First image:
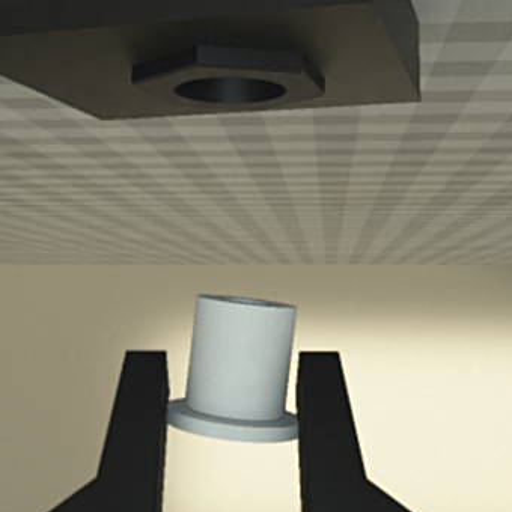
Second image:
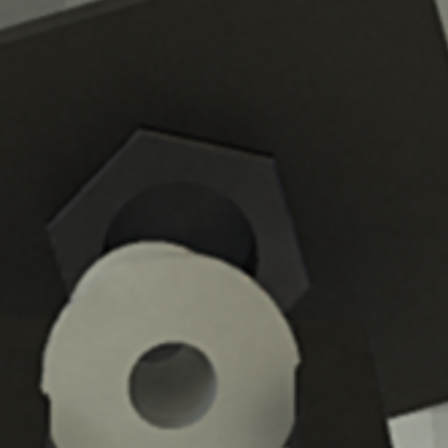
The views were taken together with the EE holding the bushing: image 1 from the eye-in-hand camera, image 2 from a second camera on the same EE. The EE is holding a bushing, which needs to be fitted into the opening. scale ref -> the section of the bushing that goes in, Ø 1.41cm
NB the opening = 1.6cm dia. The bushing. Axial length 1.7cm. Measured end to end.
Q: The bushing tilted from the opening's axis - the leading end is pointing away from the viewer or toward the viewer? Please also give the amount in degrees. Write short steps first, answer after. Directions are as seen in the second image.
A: Leading end at (150, 324)
10 mm back along its center line: (162, 358)
If it were straight, that would be at (148, 367)
The difference has a component of 9.3 px toward the viewer
At about 12.28 px/mm, that's 9.3 / 12.28 = 0.8 mm
Its back end leans asin(0.8 / 10) = 5° that way, so its leading end points away from the viewer
So: away, 5°

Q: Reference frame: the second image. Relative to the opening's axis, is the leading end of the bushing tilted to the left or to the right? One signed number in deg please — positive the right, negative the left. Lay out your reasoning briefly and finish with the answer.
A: Leading end at (150, 324)
10 mm back along its center line: (162, 358)
If it were straight, that would be at (148, 367)
The difference has a component of 14.0 px to the right
At about 12.89 px/mm, that's 14.0 / 12.89 = 1.1 mm
Its back end leans asin(1.1 / 10) = 6° that way, so its leading end points to the left
So: -6

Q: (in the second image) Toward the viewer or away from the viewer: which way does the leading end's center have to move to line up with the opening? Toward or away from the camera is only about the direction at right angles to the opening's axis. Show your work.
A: The second image: leading end at (150, 324), opening at (180, 257)
The first image: leading end at (247, 301), opening at (230, 91)
Let g be the gap along the axis, d the offset away from the second image's camera, and s the offset to the right in the second image
s ≈ -2.6 mm
In the second image it looks 5.6 mm out along the axis: 0.29 g + 0.96 d + 0.03 s = 5.6
In the first image it looks 29.2 mm out along the axis: 0.97 g - 0.23 d = 29.2
Solving: g = 29.4 mm, d = -3.0 mm
So: away
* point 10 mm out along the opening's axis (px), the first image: (229, 161)
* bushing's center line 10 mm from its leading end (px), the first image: (238, 373)
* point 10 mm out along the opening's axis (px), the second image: (180, 287)
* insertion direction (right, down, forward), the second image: [-0.01, -0.14, 0.99]
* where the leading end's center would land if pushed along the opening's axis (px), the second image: (155, 229)
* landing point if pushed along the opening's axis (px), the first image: (248, 96)

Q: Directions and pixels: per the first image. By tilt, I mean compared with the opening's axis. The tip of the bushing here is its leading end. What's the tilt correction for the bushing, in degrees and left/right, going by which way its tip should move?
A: 6° left

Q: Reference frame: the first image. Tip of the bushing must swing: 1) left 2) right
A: 1
